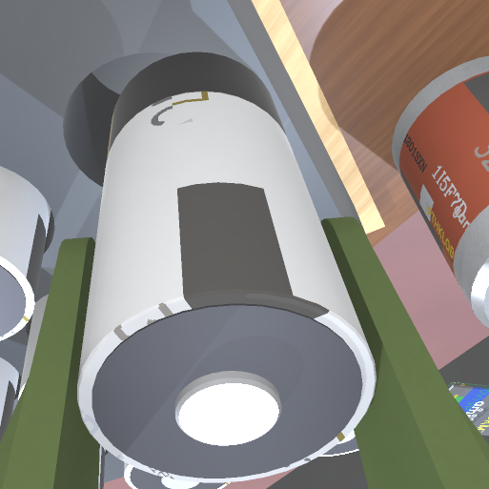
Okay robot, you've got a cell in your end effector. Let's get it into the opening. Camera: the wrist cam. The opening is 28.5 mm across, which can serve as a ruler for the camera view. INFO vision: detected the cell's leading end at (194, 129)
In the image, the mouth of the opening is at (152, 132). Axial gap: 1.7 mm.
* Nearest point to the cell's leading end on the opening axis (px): (152, 139)
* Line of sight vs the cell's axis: 28.4°
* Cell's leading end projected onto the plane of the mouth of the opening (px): (193, 123)
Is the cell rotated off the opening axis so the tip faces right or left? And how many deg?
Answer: 0.5° right
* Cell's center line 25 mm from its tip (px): (206, 226)
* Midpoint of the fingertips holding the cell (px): (207, 246)
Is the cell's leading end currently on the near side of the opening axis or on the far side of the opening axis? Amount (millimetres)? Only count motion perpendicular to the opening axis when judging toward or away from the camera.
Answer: 1 mm to the near side
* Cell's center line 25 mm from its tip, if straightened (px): (208, 244)
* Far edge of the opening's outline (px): (159, 198)
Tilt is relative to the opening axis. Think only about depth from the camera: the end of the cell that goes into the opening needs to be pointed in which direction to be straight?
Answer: Toward the camera
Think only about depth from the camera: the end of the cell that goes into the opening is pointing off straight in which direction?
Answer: Away from the camera
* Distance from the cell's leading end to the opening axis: 7 mm
